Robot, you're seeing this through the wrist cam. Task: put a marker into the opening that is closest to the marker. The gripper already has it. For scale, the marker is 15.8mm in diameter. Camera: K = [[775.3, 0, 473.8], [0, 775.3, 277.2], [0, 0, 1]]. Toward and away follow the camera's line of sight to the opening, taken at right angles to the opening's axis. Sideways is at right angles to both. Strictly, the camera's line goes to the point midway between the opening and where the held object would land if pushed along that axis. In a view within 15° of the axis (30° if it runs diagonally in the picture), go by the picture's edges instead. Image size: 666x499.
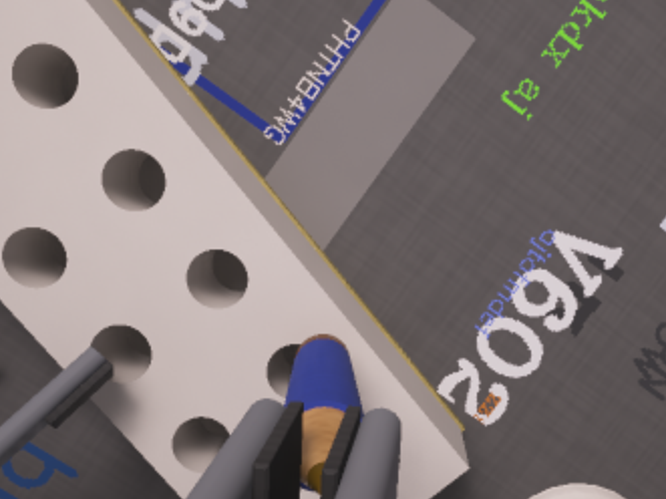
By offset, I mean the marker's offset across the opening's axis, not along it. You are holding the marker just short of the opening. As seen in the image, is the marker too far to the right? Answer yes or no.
Yes

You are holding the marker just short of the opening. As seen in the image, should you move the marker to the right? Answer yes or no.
No

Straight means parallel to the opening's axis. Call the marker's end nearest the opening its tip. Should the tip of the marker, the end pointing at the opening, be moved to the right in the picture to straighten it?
Yes

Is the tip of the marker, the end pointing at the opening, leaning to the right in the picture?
No

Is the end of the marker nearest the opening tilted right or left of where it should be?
left

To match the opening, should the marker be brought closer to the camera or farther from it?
Farther

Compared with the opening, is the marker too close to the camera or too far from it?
Too close

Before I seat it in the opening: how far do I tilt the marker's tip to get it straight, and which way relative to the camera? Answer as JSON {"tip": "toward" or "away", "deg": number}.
{"tip": "toward", "deg": 8}

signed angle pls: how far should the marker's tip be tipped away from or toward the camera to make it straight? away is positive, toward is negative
-8°
